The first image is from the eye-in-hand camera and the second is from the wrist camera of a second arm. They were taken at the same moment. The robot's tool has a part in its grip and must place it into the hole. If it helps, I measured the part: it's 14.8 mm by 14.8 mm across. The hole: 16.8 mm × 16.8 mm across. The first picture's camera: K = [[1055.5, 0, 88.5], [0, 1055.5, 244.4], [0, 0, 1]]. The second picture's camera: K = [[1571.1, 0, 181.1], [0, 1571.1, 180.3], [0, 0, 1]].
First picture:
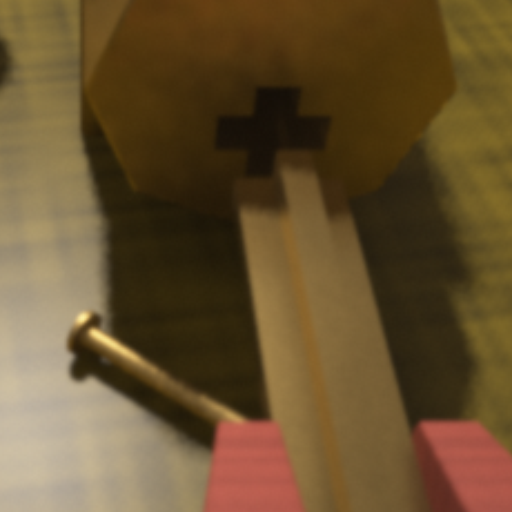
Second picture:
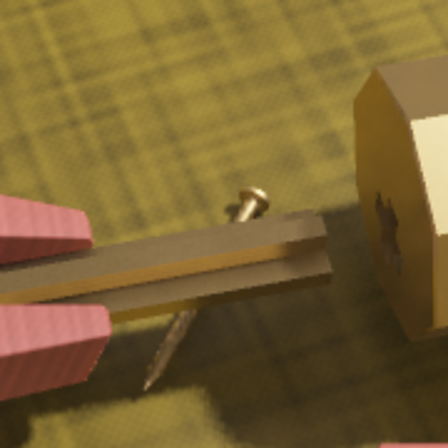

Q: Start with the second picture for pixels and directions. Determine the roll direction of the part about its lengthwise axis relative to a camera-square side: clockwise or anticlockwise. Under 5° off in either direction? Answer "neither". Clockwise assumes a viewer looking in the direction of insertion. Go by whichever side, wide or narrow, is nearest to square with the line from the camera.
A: anticlockwise
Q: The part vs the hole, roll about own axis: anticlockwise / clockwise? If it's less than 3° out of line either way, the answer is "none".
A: none
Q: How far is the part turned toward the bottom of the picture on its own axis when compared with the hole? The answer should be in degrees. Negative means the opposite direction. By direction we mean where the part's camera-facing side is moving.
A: 0
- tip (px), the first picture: (286, 191)
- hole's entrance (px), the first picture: (272, 133)
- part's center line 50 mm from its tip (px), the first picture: (350, 502)
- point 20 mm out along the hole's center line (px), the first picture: (291, 223)
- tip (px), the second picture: (321, 245)
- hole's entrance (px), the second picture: (388, 232)
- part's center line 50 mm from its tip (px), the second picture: (65, 292)
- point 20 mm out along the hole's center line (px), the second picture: (288, 251)
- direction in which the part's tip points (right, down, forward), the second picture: [0.98, -0.17, 0.11]
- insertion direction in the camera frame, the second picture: [0.98, -0.18, 0.12]
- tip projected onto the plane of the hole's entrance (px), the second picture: (389, 233)
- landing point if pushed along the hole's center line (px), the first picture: (273, 132)
